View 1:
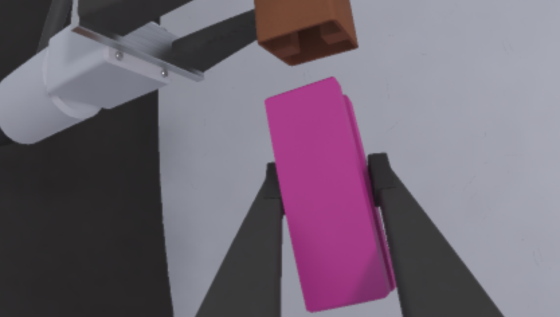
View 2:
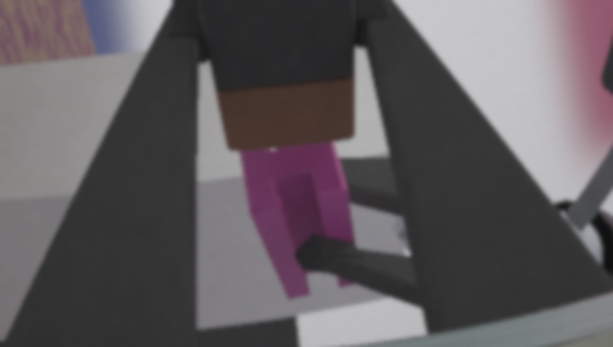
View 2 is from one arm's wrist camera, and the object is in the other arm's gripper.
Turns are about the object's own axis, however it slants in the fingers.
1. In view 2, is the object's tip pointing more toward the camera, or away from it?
toward
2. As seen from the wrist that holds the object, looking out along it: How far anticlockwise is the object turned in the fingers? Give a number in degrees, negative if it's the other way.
14.9
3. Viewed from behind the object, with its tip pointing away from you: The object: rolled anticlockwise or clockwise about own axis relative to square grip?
anticlockwise
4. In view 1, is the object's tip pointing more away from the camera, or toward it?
away
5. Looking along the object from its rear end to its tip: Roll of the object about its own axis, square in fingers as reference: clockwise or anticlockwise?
anticlockwise
